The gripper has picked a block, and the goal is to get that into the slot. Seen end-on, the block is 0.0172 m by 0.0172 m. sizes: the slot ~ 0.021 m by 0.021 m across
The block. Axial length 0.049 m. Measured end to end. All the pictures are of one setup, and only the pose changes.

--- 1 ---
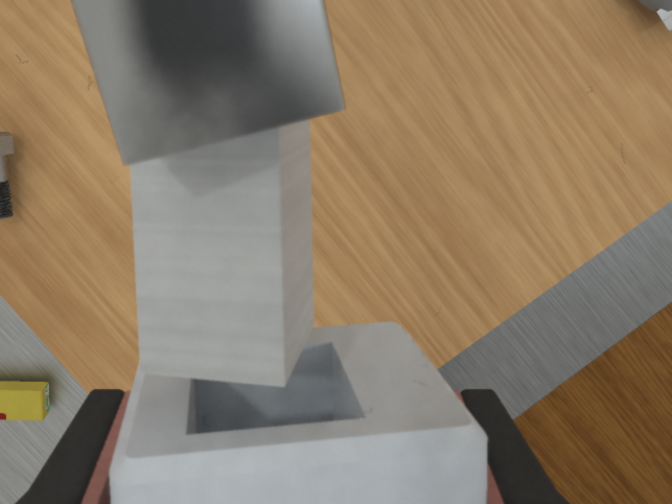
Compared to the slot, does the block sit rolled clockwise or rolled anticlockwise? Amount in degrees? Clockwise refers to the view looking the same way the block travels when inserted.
clockwise, 20 degrees
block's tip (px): (234, 346)
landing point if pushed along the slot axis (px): (236, 396)
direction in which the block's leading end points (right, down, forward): [0.02, 0.99, 0.10]
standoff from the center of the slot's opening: 6.6 mm

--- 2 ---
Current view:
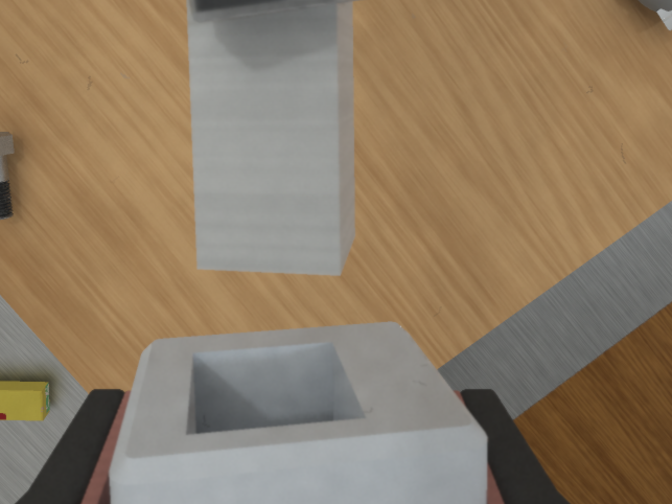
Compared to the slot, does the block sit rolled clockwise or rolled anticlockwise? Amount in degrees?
clockwise, 19 degrees
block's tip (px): (282, 251)
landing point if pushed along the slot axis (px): (286, 380)
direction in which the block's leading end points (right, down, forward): [0.02, 0.99, 0.11]
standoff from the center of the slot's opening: 17.7 mm

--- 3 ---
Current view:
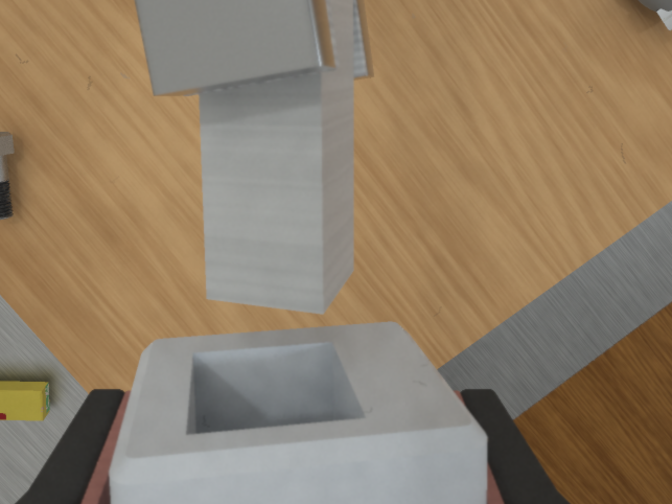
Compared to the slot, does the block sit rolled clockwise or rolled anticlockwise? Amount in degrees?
clockwise, 27 degrees
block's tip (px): (284, 283)
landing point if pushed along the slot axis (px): (285, 344)
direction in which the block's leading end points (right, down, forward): [0.02, 0.99, 0.14]
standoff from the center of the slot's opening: 9.5 mm

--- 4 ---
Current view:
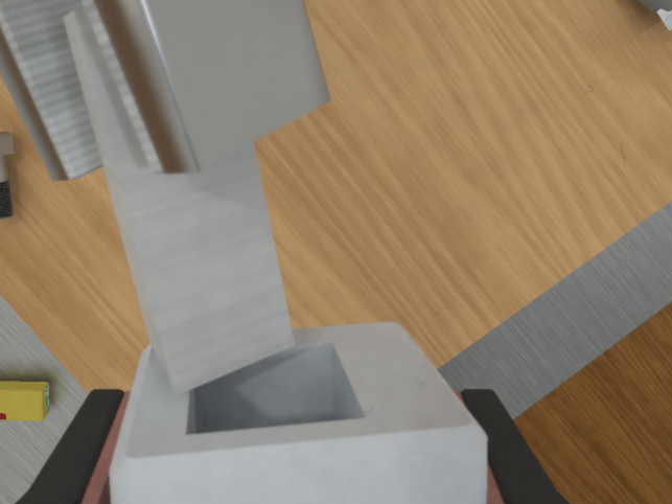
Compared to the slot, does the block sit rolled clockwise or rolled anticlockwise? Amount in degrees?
anticlockwise, 17 degrees
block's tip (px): (217, 341)
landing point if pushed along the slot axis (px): (218, 356)
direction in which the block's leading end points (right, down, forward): [0.18, 0.96, 0.23]
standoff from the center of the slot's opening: 2.3 mm

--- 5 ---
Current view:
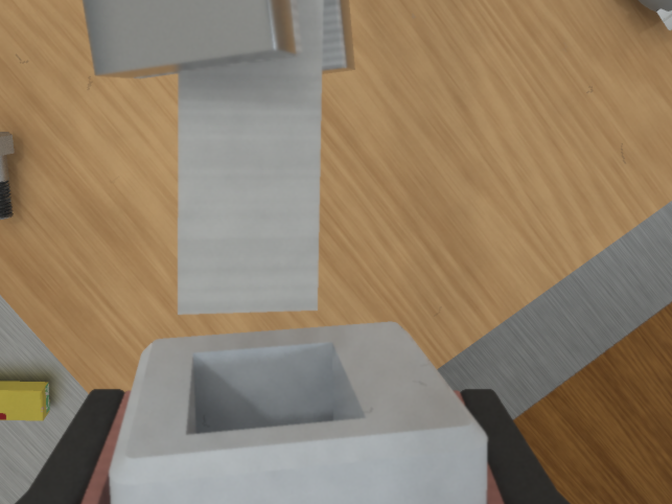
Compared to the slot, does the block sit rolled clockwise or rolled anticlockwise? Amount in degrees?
0 degrees
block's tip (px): (245, 290)
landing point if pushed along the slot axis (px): (247, 369)
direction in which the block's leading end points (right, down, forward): [-0.02, 1.00, 0.07]
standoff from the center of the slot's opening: 11.3 mm

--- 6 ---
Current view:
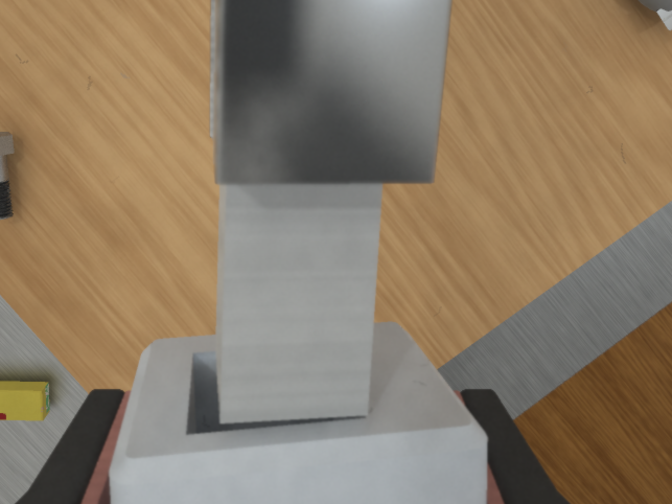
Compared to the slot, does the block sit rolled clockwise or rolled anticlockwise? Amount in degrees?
anticlockwise, 2 degrees
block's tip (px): (284, 379)
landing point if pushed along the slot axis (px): (284, 390)
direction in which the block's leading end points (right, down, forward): [-0.04, 0.99, 0.14]
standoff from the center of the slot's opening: 1.6 mm
